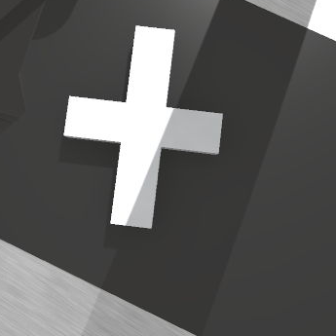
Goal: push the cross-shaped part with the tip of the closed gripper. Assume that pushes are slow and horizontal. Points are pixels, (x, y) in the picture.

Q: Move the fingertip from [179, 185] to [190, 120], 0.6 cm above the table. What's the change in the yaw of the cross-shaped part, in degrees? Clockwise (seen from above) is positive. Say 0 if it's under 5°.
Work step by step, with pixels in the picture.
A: In the picture, it goes mostly up.
The center of mass is at [144, 125].
The push's line passes right of the center of mass.
Pushing up, right of the center of mass, turns it counterclockwise.
Answer: -24
